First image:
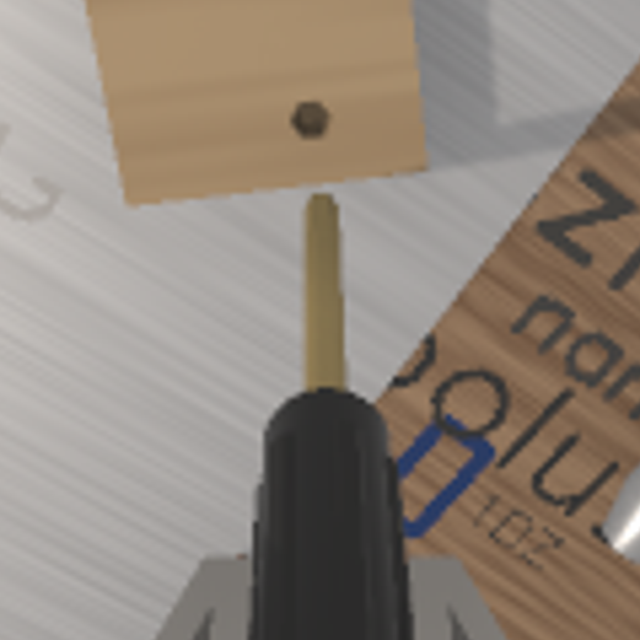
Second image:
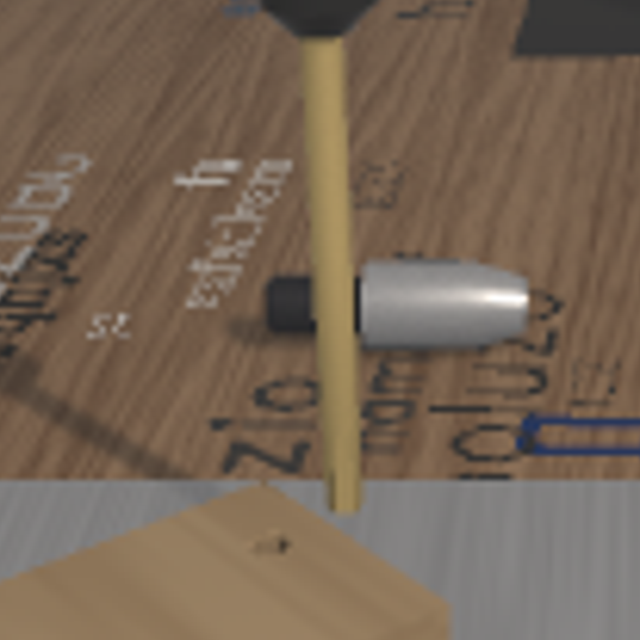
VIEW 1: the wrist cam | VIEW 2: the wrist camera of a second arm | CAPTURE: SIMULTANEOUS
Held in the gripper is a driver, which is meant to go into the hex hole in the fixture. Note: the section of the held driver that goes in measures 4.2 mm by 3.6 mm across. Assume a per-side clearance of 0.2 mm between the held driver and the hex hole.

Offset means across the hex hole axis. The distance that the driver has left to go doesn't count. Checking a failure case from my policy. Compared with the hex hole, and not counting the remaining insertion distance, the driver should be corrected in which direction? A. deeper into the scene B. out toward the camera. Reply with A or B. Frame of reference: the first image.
B
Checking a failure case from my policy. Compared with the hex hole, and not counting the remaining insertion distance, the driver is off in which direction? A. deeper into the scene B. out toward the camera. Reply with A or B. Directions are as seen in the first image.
A
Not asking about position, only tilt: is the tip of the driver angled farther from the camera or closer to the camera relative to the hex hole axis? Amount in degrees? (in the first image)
closer, 1°
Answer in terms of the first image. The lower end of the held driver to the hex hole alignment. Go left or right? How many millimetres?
left, 1.2 mm
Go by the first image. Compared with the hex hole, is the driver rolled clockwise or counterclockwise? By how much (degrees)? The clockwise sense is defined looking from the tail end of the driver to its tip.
Unclear from this view: somewhere between 25° clockwise and 10° counterclockwise. I'd look again from closer, or from another side.
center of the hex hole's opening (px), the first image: [311, 120]
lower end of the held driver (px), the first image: [321, 207]
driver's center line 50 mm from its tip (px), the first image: [326, 417]
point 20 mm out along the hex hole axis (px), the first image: [310, 186]
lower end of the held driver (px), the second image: [344, 508]
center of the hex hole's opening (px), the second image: [269, 543]
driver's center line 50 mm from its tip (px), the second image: [321, 53]
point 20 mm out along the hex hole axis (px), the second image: [254, 379]
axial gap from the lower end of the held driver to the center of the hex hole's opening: 0.9 mm
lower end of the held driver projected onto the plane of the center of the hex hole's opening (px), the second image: [345, 514]
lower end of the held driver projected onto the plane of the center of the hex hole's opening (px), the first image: [321, 204]
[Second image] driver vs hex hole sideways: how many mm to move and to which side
8.8 mm, left
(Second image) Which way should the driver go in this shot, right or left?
It should go left.
